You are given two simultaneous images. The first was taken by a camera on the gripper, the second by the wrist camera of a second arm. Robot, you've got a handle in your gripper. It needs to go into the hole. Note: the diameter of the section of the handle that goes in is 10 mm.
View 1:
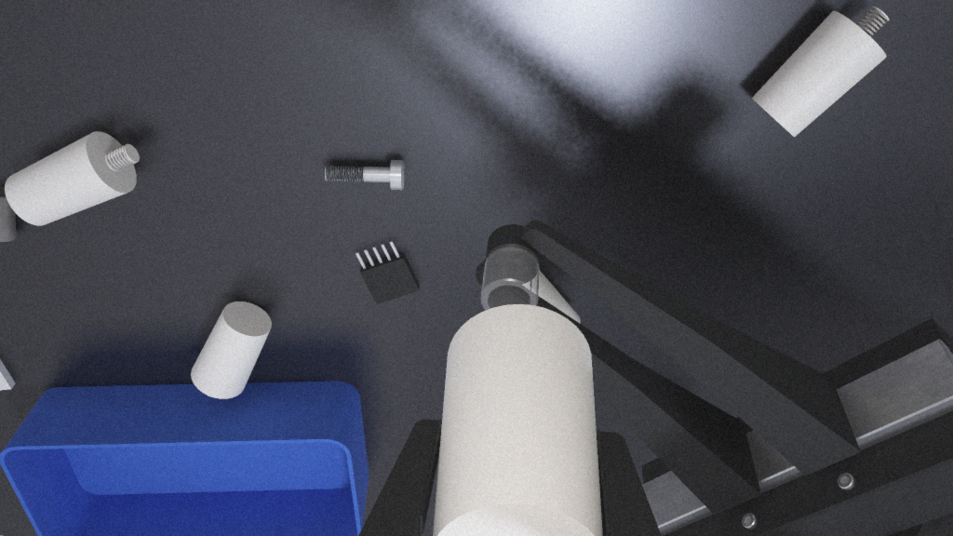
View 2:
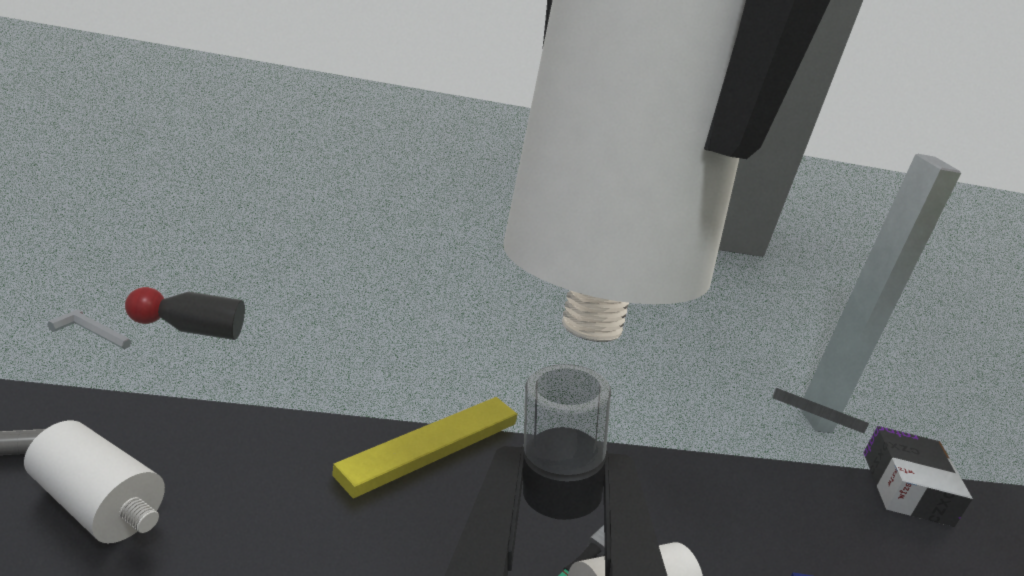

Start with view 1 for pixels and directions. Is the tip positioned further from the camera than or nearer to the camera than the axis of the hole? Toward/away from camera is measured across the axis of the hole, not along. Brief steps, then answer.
View 1: tip at [519, 331], hole at [509, 301]
View 2: tip at [591, 328], hole at [568, 386]
Let g be the gap along the axis, d the offset away from view 1's camera, and s the offset to the right in view 1
s ≈ 3.0 mm
In view 1 it looks 6.8 mm out along the axis: 0.68 g + 0.73 d - 0.01 s = 6.8
In view 2 it looks 9.3 mm out along the axis: 0.83 g - 0.35 d - 0.43 s = 9.3
Solving: g = 12.0 mm, d = -1.8 mm
Answer: nearer
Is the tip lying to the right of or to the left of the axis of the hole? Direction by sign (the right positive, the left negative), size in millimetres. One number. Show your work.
Tip at [519, 331], hole at [509, 301]
Gap along the axis ≈ 11.9 mm
Pushed straight in, it lands at [521, 297]
Its miss has a component of 11.9 px to the right
Scale that way ≈ 4.03 px/mm
Offset = 11.9 / 4.03 = 3.0 mm
Answer: 3.0
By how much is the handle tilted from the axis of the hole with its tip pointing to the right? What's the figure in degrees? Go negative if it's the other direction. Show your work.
Tip at [519, 331]
50 mm back along its center line: [517, 503]
If it were straight, that would be at [507, 528]
The difference has a component of 8.0 px to the right
At about 5.67 px/mm, that's 8.0 / 5.67 = 1.4 mm
Its back end leans asin(1.4 / 50) = 2° that way, so its tip points to the left
Answer: -2
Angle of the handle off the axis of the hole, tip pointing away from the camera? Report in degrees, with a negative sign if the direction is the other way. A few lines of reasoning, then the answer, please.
Tip at [519, 331]
50 mm back along its center line: [517, 503]
If it were straight, that would be at [507, 528]
The difference has a component of 22.8 px nearer to the camera
At about 3.03 px/mm, that's 22.8 / 3.03 = 7.5 mm
Its back end leans asin(7.5 / 50) = 9° that way, so its tip points further from the camera
Answer: 9
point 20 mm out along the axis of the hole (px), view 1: [504, 361]
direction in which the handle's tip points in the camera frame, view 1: [0.06, -0.52, 0.85]
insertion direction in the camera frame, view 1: [0.09, -0.64, 0.76]
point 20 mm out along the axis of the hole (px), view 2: [573, 278]
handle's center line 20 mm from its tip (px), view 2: [617, 208]
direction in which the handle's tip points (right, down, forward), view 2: [-0.15, 0.91, 0.38]
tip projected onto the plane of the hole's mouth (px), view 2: [587, 391]
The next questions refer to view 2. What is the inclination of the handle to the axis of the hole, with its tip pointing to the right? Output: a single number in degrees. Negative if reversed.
-8
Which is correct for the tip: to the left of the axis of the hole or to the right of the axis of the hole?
right
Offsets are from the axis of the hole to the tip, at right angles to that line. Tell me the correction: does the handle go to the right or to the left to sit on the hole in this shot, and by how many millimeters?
To the left, 3.2 millimeters
